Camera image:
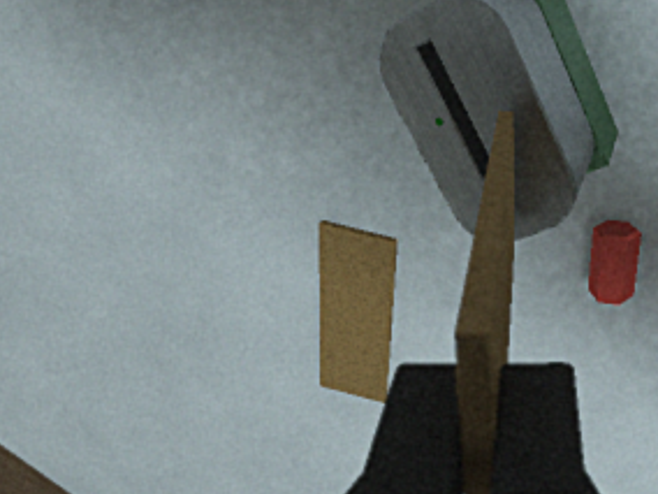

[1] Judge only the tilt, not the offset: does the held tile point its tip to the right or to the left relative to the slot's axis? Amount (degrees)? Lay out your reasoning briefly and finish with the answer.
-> Tip at (507, 180)
50 mm back along its center line: (497, 276)
If it were straight, that would be at (438, 279)
The difference has a component of 57.1 px to the right
At about 5.59 px/mm, that's 57.1 / 5.59 = 10.2 mm
Its tail end leans asin(10.2 / 50) = 12° that way, so its tip points to the left
=> left, 12°
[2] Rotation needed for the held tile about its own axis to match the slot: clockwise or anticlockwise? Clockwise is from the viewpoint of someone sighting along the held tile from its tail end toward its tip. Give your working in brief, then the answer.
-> Across its tip, its midline runs from (500, 180) to (514, 180)
Matched to the slot, that would run from (500, 183) to (513, 177)
So it's rolled about 26° clockwise
=> anticlockwise
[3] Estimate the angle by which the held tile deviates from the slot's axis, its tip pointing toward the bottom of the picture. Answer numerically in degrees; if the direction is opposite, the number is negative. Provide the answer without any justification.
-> +1
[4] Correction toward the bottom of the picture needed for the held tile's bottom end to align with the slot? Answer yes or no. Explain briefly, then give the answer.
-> Tip at (507, 180), slot at (457, 113)
Gap along the axis ≈ 5.2 mm
Pushed straight in, it lands at (512, 173)
Its miss has a component of 57.6 px toward the bottom of the picture
Scale that way ≈ 3.93 px/mm
Offset = 57.6 / 3.93 = 14.7 mm
=> no
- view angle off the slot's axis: 23°
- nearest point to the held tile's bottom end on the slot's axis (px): (451, 118)
